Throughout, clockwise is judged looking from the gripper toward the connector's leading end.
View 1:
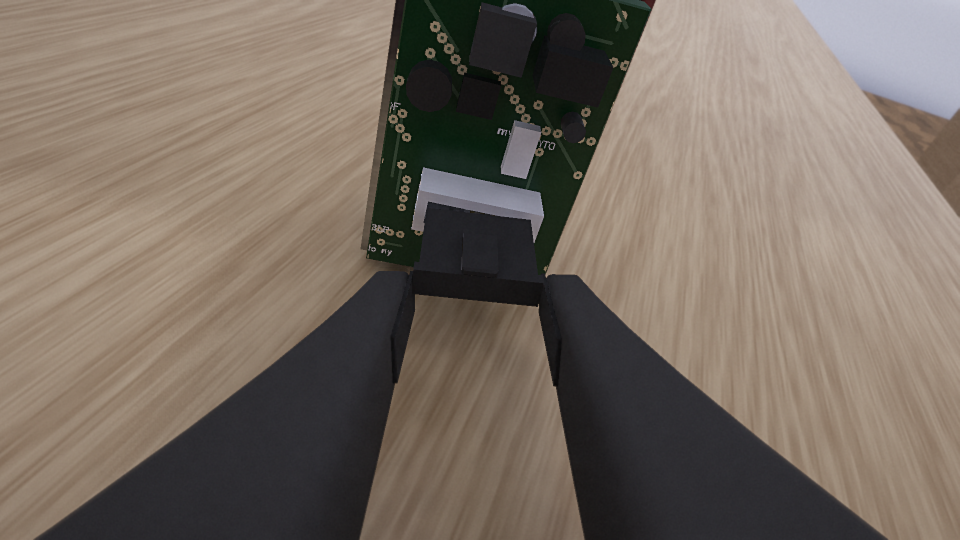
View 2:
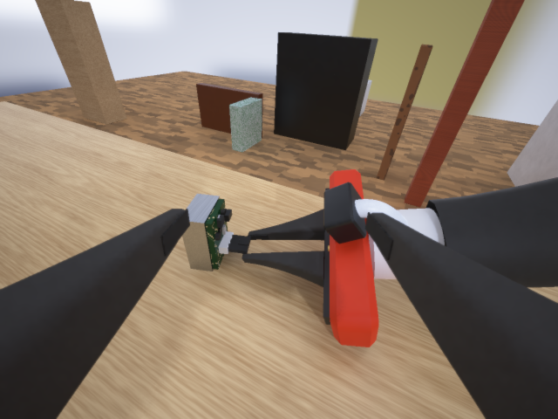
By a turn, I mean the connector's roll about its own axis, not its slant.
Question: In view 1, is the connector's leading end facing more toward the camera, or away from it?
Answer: away
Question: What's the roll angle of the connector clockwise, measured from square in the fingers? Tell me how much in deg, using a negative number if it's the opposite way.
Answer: 6.8
